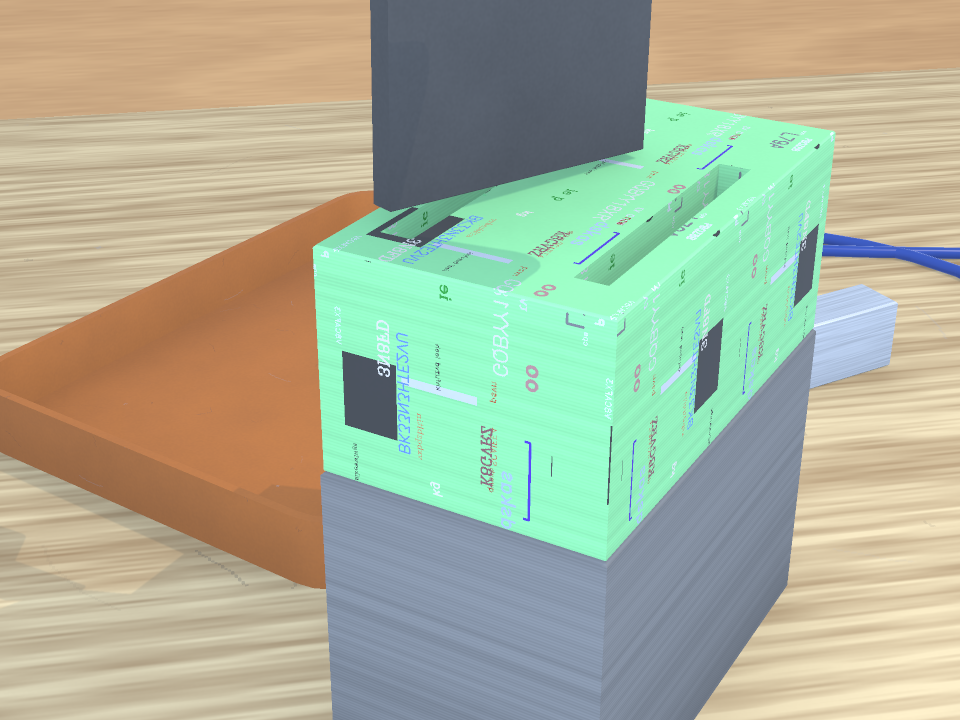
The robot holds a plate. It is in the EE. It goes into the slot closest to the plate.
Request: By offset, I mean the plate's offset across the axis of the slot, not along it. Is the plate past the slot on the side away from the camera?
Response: No
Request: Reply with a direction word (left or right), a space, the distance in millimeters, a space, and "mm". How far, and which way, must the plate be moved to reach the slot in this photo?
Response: left 5.7 mm
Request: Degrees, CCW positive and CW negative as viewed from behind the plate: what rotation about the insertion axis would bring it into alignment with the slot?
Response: 21°
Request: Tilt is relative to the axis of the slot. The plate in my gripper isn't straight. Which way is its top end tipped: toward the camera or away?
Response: Away from the camera.
